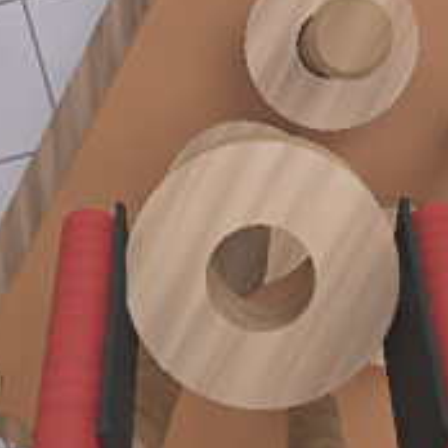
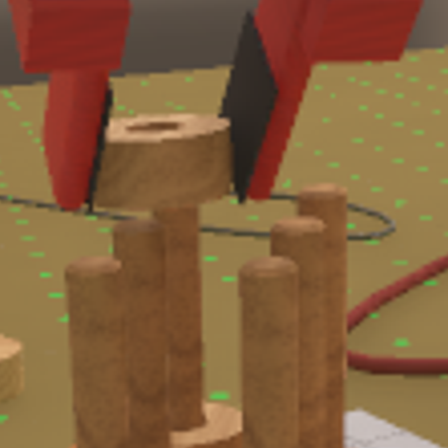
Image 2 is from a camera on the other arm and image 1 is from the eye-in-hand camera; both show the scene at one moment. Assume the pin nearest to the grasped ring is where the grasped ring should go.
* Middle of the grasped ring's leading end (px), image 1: (263, 255)
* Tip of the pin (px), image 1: (226, 265)
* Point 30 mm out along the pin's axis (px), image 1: (206, 331)
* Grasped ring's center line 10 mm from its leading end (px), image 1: (261, 273)
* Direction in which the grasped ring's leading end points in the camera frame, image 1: [0.08, -0.19, 0.98]
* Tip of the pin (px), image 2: (137, 221)
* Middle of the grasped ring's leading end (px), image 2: (157, 195)
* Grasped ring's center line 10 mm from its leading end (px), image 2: (155, 142)
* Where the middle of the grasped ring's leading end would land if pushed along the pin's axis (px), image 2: (157, 217)
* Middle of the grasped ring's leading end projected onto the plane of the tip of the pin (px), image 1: (264, 248)

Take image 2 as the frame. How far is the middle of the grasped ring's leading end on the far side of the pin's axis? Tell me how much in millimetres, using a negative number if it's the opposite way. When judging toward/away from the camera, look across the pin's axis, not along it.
3.3

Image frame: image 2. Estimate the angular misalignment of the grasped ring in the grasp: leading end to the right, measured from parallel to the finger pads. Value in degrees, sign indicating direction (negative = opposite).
3.7
